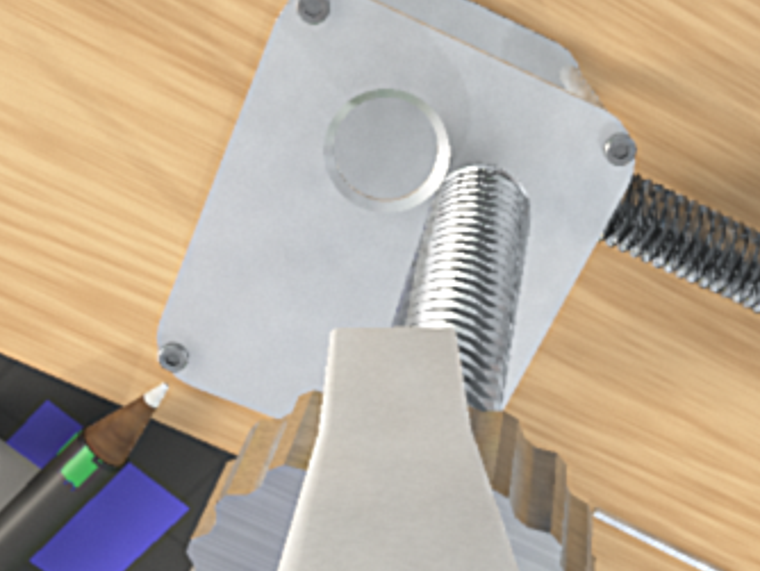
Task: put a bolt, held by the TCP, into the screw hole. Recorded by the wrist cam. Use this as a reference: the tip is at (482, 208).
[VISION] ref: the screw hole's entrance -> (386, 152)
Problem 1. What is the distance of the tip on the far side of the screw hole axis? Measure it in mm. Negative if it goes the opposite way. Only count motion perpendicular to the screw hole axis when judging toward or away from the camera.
11.0

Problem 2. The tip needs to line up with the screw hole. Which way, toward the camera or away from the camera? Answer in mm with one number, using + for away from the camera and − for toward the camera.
-11.0

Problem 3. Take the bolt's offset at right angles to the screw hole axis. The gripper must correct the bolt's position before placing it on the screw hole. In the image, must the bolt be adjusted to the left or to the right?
To the left

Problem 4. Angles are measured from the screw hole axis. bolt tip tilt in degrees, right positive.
10

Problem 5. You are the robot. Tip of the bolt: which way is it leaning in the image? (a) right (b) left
a

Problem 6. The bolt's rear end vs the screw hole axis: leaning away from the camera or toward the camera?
Away

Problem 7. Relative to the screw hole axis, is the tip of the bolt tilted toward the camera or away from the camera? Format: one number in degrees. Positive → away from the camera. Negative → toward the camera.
-5
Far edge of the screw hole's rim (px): (394, 203)
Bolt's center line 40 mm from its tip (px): (459, 305)
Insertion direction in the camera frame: [-0.02, -0.47, 0.88]
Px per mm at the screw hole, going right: 4.9
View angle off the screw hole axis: 15°
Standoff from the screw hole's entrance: 10.7 mm
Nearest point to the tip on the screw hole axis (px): (386, 167)
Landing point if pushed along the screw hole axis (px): (478, 192)
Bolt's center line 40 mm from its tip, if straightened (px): (500, 283)
